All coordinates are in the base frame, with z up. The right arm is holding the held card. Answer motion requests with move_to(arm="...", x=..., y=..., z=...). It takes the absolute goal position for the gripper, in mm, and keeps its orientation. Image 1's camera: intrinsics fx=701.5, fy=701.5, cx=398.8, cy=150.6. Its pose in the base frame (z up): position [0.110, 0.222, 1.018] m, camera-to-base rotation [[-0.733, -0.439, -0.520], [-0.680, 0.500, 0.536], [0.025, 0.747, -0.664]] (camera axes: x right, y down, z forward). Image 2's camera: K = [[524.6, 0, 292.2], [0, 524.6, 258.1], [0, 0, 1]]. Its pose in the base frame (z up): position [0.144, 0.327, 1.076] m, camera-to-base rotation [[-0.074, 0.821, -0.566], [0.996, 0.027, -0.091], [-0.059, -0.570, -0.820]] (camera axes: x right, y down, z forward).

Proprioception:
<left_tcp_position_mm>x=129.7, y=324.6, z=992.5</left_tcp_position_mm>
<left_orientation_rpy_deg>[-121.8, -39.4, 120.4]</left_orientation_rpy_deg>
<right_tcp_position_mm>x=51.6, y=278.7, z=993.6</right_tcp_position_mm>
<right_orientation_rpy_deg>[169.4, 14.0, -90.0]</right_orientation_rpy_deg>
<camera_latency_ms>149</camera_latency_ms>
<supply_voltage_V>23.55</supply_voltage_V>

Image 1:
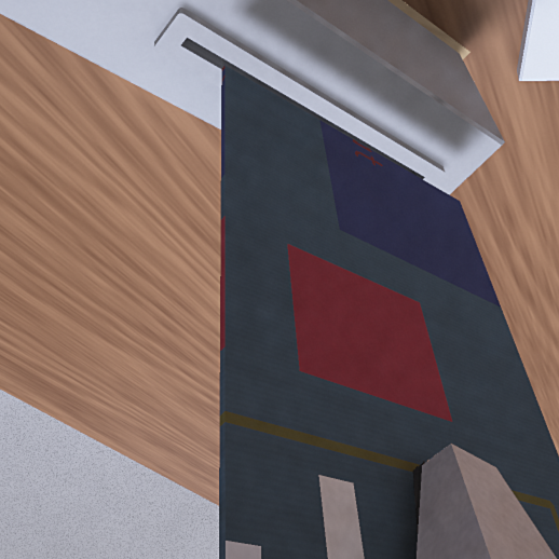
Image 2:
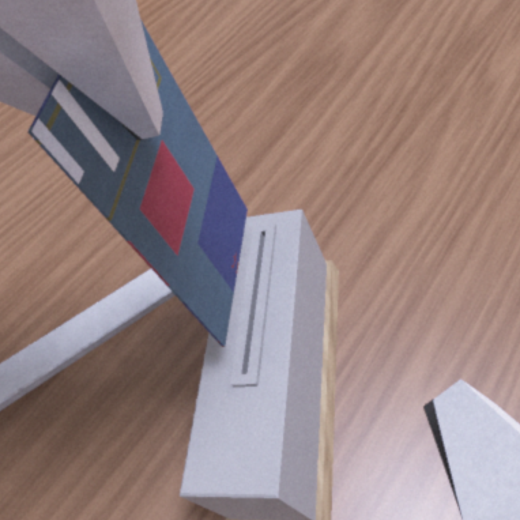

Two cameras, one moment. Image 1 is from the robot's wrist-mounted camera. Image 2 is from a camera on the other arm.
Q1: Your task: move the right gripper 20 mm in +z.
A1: move_to(arm="right", x=51.6, y=278.7, z=1013.6)
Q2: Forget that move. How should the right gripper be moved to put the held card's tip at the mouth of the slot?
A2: move_to(arm="right", x=56.2, y=284.4, z=986.6)
